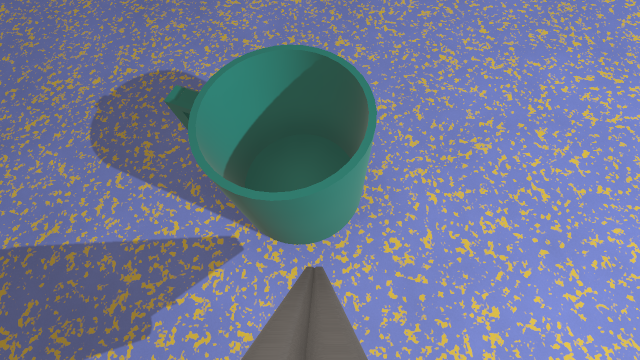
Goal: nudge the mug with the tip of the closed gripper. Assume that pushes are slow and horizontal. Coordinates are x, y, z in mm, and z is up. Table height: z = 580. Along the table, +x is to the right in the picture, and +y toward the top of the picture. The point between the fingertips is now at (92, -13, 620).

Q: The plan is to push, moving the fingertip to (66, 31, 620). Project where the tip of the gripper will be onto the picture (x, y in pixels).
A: (267, 189)

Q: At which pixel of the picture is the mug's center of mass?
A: (286, 158)

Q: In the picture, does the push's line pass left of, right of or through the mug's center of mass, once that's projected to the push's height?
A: Left of it

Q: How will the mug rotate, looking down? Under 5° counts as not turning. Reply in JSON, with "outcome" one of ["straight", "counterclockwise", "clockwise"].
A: {"outcome": "clockwise"}
